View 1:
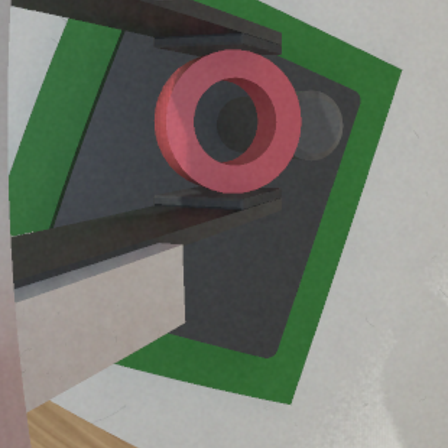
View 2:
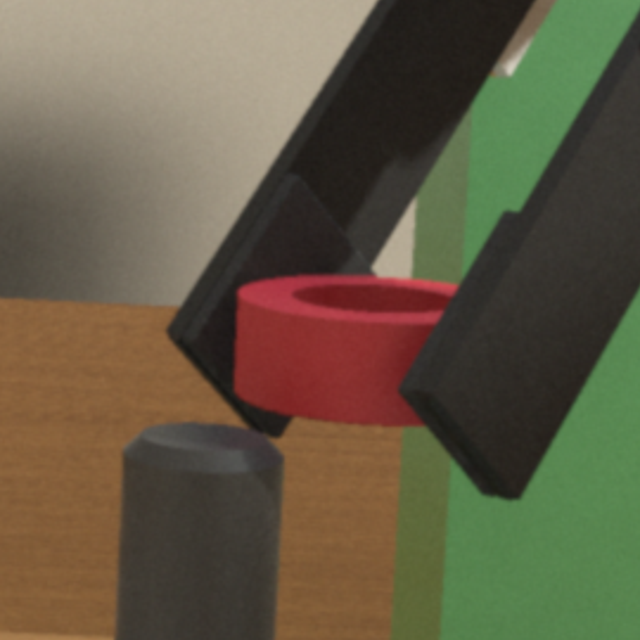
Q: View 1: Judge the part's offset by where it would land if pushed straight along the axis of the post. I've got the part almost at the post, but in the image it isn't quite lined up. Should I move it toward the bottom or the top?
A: bottom
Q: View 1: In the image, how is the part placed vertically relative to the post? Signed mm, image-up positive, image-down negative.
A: +0.9 mm
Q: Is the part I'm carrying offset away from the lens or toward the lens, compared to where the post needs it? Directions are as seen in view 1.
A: It's offset toward the lens.
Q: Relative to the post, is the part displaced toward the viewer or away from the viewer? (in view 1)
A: Toward the viewer
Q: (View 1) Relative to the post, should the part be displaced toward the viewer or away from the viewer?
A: Away from the viewer
